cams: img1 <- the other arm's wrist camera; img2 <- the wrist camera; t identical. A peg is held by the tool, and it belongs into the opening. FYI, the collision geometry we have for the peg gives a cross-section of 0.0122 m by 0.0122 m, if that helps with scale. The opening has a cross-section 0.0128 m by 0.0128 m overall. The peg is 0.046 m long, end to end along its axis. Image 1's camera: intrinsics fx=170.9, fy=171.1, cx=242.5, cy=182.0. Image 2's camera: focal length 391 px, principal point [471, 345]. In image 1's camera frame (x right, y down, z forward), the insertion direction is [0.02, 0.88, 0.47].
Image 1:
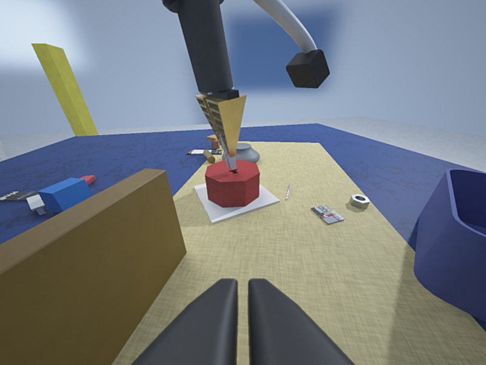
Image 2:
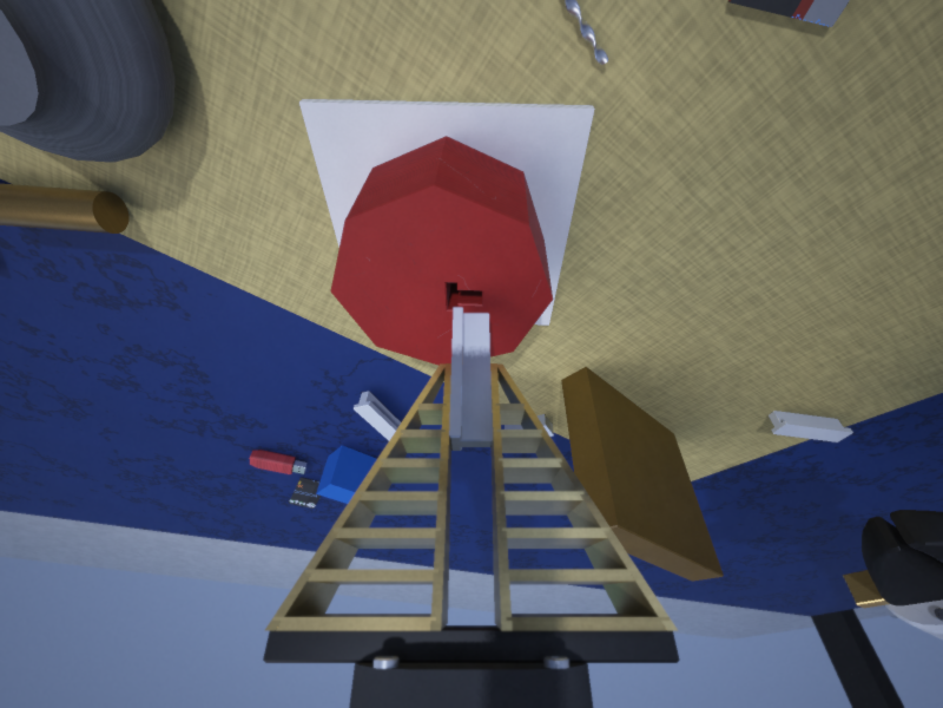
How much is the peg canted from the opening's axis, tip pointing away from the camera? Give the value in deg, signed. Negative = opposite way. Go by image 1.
+6
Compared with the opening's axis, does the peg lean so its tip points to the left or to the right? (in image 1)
right
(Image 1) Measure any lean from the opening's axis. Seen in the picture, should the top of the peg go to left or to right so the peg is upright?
right
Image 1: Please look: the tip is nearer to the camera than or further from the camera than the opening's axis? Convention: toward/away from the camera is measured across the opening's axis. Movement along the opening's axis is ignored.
nearer
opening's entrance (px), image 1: [234, 171]
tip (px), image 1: [233, 167]
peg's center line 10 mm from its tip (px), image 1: [231, 161]
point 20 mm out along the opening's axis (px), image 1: [233, 157]
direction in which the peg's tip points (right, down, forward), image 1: [0.16, 0.81, 0.57]
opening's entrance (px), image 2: [464, 297]
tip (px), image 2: [471, 317]
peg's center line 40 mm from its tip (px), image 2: [471, 425]
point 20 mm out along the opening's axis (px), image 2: [460, 337]
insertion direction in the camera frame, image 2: [0.05, -0.73, 0.68]
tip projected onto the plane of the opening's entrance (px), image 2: [472, 303]
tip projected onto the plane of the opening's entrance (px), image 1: [233, 172]
